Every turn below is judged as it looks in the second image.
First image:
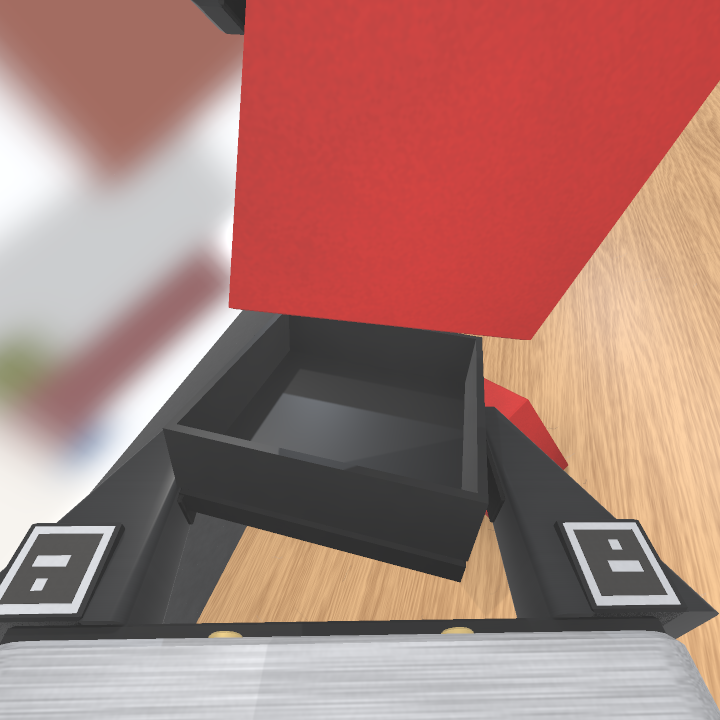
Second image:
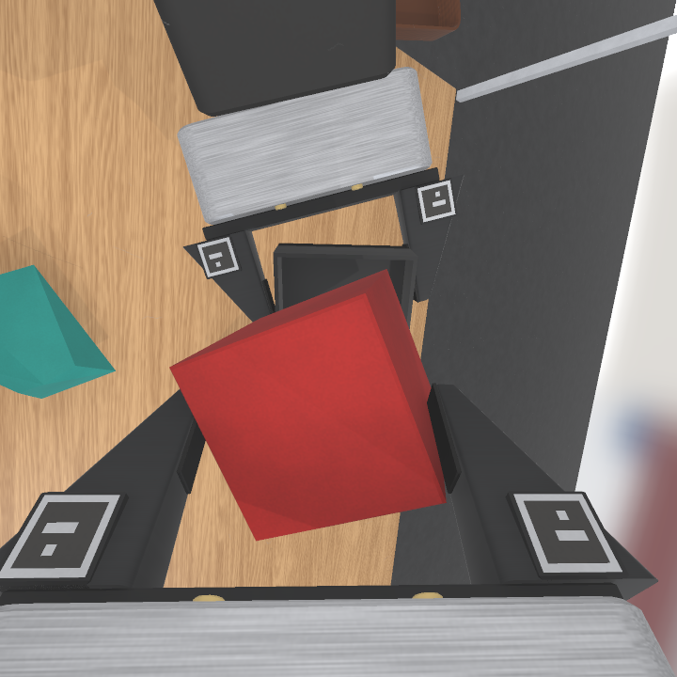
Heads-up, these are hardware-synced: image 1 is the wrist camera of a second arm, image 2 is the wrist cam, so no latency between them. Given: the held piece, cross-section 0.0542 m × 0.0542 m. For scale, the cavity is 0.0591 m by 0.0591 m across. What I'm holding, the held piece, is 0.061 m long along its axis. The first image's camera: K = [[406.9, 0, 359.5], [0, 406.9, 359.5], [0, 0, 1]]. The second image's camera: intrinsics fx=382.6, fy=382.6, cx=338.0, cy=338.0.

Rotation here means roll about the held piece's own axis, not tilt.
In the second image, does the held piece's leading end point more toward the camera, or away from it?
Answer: away
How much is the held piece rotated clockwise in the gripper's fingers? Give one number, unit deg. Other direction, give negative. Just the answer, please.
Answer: -23.8
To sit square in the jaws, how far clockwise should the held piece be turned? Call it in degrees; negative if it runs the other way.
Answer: 23.8
